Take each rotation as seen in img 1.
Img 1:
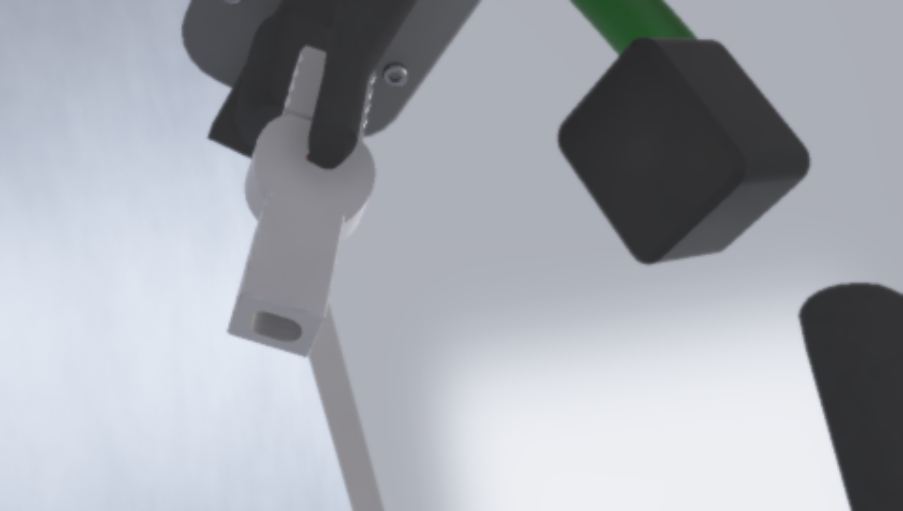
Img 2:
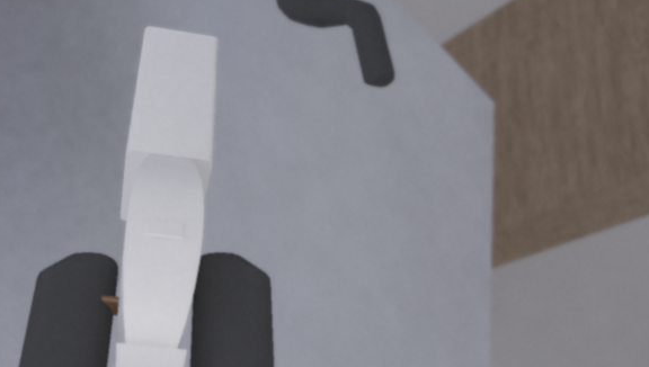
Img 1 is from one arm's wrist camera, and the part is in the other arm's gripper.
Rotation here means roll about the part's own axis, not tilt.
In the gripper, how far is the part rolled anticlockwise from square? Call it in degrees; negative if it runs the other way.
10
